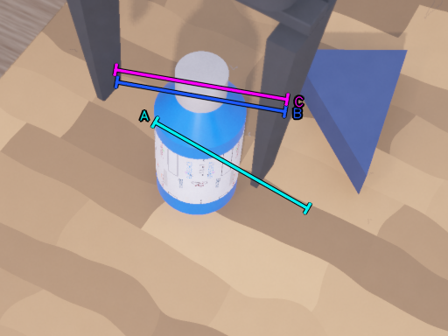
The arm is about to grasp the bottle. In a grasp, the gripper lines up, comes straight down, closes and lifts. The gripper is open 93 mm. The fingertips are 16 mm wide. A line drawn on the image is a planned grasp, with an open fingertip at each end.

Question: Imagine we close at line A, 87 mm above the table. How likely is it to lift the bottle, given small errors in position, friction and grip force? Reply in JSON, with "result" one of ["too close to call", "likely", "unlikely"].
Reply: {"result": "unlikely"}
